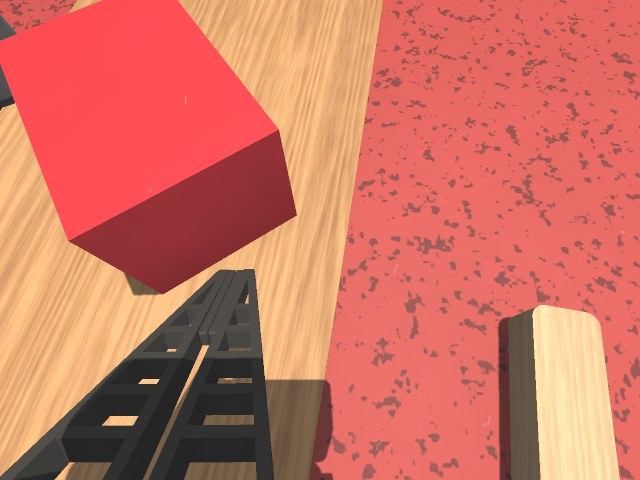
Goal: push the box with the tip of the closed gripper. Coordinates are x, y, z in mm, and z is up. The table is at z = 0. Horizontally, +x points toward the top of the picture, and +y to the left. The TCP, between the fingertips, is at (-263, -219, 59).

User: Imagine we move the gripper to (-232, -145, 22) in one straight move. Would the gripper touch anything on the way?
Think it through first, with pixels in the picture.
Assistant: Path of the gripper's tip: (237, 275) to (109, 238)
Height above the table: 59 mm to 22 mm
After 45 mm, a finger hits the box at (145, 249).
Answer: Yes

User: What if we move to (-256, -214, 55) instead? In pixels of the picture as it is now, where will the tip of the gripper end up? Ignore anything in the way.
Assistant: (227, 261)
